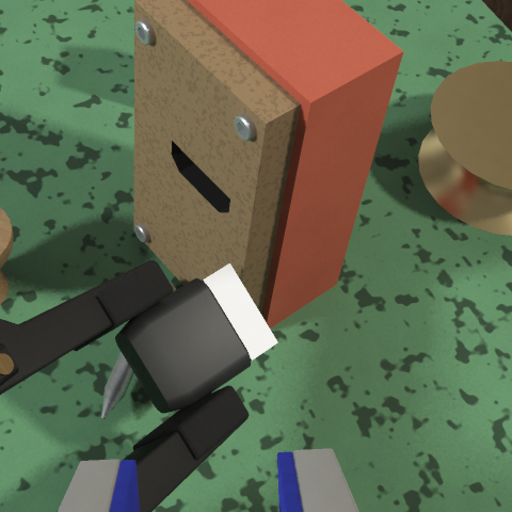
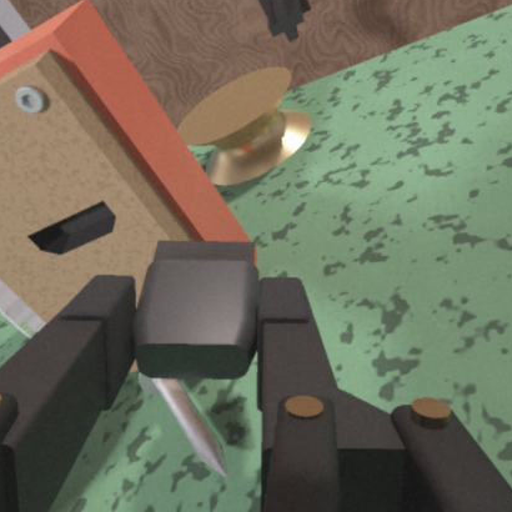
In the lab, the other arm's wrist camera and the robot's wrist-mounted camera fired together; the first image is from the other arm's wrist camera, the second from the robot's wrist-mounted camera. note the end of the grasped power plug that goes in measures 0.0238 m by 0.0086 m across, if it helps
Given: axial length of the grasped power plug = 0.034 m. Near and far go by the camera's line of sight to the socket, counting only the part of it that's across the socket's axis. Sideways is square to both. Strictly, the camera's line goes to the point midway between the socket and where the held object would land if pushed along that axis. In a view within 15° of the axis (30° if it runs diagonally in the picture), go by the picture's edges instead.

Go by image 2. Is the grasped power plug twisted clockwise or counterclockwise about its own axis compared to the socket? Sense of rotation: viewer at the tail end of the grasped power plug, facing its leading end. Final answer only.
Clockwise

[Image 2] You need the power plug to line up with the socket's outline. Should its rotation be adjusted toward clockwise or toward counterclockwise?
It should be adjusted toward counterclockwise.
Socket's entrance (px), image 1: (199,180)
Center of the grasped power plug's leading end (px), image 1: (248,305)
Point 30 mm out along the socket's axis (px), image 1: (104,234)
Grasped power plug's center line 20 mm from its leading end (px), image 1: (187,344)
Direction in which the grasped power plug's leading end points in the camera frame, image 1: [0.77, -0.48, 0.43]
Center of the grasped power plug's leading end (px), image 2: (207,254)
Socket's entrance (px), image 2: (75,231)
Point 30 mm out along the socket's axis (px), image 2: (35,316)
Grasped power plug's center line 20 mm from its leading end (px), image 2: (199,311)
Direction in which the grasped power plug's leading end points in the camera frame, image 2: [0.00, -0.58, 0.82]
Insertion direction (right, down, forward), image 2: [0.00, -0.58, 0.82]
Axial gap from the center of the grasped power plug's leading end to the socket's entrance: 5.4 mm
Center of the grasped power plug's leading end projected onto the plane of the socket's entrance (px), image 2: (209,240)
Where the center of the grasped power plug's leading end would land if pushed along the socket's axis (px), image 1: (264,295)
